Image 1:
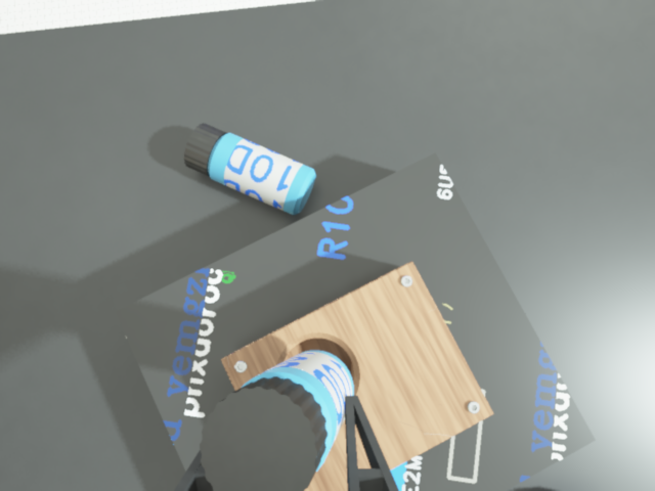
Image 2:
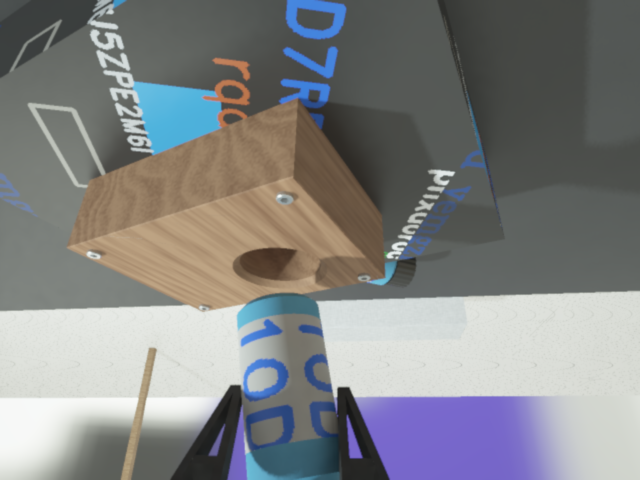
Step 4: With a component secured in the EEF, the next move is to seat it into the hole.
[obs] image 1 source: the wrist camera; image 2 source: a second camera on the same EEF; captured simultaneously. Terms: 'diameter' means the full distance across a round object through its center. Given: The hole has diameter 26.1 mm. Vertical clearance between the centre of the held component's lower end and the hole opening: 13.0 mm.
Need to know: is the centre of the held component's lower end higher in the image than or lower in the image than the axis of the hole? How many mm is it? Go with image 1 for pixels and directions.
1.7 mm lower
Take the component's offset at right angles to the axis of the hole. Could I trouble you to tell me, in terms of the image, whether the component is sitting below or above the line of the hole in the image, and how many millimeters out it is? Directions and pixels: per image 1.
Below, 1.7 mm
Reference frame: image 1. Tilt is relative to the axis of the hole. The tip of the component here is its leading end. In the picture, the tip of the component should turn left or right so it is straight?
left
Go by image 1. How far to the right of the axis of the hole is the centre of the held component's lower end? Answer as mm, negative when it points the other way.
-0.1
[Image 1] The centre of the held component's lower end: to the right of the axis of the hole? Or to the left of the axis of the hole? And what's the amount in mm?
0.1 mm left
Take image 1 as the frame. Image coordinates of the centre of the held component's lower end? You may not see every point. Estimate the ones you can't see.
(316, 388)
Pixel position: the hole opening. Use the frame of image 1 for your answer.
(317, 375)
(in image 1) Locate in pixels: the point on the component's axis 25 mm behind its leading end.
(299, 406)
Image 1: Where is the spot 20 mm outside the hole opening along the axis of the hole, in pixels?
(316, 386)
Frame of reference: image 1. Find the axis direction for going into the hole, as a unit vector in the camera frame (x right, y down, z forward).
[-0.01, 0.13, 0.99]
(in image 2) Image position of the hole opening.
(280, 269)
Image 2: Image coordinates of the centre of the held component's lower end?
(277, 306)
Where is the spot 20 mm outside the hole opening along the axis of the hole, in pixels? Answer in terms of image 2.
(276, 331)
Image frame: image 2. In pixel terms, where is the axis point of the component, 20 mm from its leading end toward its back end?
(285, 373)
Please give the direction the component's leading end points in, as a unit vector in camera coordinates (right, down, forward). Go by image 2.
[-0.16, -0.86, 0.49]
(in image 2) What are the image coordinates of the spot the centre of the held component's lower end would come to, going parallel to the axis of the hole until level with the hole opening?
(280, 267)
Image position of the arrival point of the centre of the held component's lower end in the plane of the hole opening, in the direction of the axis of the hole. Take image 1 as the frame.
(317, 381)
